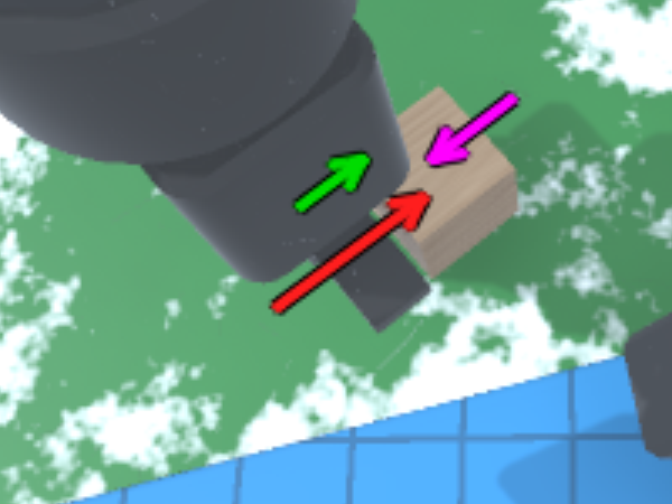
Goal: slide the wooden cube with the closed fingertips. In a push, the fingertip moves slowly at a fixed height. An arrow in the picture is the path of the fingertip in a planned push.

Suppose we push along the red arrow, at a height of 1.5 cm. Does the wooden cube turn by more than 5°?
No
